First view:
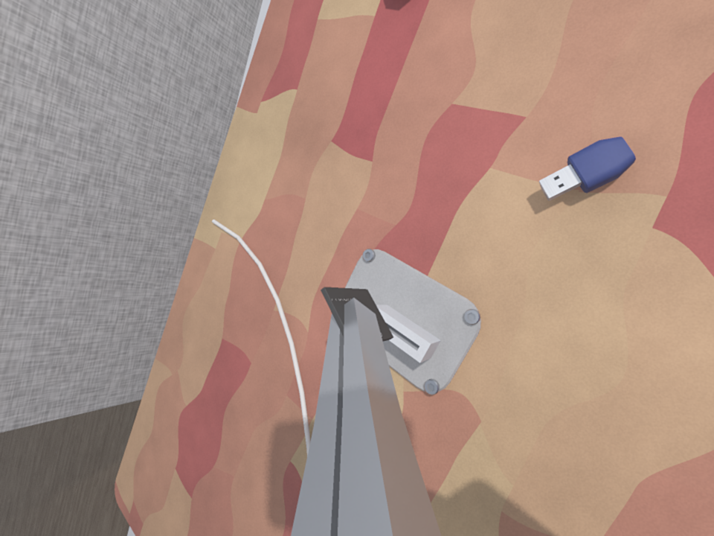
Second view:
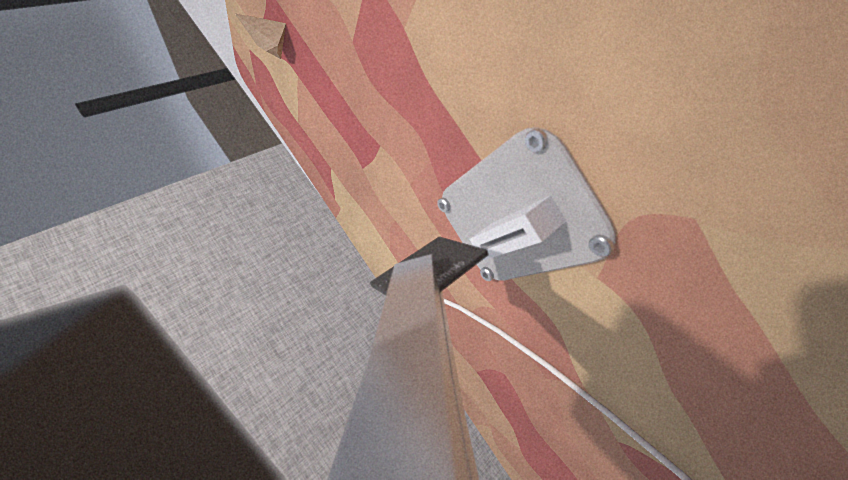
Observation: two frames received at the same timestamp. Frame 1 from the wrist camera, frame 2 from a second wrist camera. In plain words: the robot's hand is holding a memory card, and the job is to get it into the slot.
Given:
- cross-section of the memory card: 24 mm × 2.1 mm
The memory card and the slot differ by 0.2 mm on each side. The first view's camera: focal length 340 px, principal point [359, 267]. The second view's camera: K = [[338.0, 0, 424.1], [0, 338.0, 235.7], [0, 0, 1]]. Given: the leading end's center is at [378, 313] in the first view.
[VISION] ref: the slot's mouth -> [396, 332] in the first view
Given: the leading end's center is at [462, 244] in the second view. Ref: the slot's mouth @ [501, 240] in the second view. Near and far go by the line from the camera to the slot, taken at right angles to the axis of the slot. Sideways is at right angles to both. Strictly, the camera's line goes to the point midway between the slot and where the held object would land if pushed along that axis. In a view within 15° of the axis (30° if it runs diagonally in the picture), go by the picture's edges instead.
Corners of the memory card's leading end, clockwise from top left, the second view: [439, 236], [487, 249], [489, 254], [440, 240]
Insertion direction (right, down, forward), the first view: [0.52, 0.08, 0.85]
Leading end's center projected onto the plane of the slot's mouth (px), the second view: [480, 232]

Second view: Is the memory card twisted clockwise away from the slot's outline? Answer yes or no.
Yes

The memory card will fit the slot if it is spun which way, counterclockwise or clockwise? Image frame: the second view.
counterclockwise
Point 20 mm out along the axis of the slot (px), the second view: [460, 271]
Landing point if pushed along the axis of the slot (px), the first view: [388, 313]
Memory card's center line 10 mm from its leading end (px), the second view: [441, 259]
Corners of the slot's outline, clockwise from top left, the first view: [376, 315], [419, 346], [417, 351], [374, 320]
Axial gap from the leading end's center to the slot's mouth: 9 mm

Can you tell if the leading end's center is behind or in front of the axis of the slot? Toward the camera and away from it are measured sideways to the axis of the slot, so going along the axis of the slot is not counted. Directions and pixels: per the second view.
Behind

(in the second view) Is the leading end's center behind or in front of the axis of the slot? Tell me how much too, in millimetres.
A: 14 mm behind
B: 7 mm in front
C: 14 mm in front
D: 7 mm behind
D
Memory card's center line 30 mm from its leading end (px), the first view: [339, 316]
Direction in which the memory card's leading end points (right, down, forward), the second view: [0.74, -0.47, 0.48]
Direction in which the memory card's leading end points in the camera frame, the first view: [0.52, 0.08, 0.85]
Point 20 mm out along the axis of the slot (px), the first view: [374, 336]
